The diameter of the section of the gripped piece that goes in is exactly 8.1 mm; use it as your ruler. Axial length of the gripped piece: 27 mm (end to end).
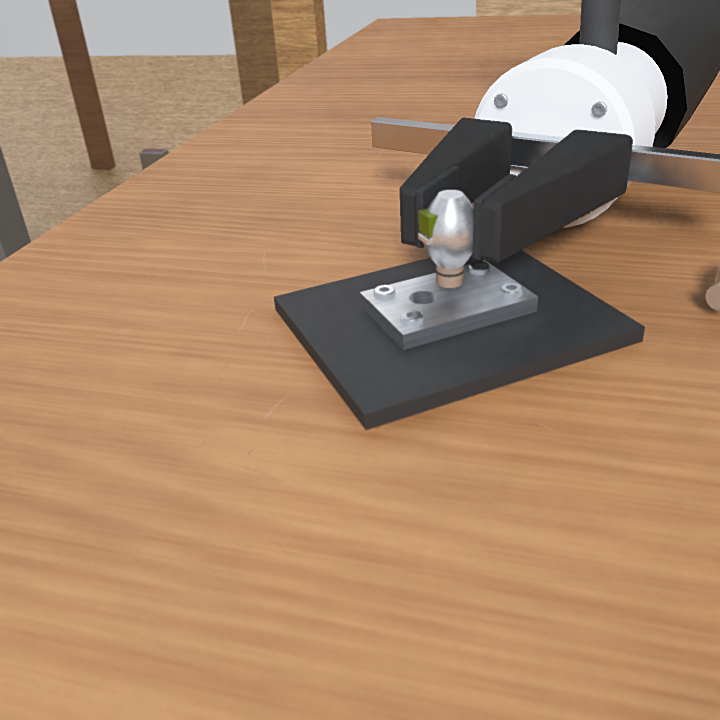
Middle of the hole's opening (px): [422, 297]
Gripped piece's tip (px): [449, 282]
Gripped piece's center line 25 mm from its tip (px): [450, 199]
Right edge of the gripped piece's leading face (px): [463, 281]
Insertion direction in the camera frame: [0.06, 0.84, 0.54]
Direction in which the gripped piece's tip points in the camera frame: [0.06, 0.84, 0.54]
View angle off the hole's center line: 62°
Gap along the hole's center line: 4.4 mm
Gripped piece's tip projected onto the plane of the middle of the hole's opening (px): [449, 295]
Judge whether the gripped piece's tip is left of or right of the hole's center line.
Right
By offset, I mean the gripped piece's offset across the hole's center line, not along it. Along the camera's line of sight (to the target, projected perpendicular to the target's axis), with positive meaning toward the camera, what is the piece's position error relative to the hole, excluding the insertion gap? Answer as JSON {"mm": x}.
{"mm": -0.9}
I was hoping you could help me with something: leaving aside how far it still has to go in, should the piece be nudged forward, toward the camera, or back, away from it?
forward
